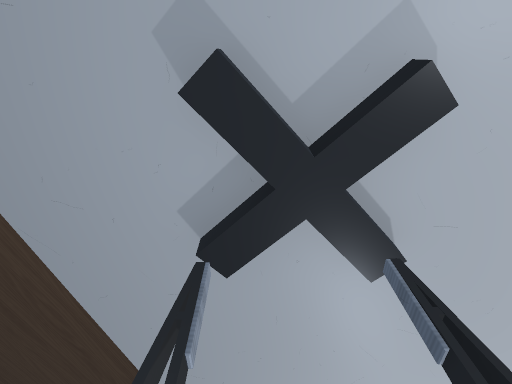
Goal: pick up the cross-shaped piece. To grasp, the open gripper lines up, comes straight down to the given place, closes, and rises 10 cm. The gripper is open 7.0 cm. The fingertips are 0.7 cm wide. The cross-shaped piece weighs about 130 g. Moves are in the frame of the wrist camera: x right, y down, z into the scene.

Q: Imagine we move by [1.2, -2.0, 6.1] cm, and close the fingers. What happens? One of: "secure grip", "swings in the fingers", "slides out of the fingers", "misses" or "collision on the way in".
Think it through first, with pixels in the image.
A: Open fingertips: [245, 209] and [357, 206]
Their height above the table: 0.7 cm
Way in: a finger hits the cross-shaped piece at [242, 216].
Answer: collision on the way in

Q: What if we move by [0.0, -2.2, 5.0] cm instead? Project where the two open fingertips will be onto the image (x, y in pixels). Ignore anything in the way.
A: [224, 207] and [344, 205]

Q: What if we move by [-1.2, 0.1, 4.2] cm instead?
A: [201, 248] and [327, 246]

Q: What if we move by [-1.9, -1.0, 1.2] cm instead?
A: [171, 239] and [328, 236]

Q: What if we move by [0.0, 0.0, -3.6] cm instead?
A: [190, 304] and [446, 299]

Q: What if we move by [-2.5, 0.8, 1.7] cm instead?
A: [161, 276] and [312, 273]

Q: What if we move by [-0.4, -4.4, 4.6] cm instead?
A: [216, 169] and [339, 167]

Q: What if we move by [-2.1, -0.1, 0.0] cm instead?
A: [159, 265] and [332, 261]
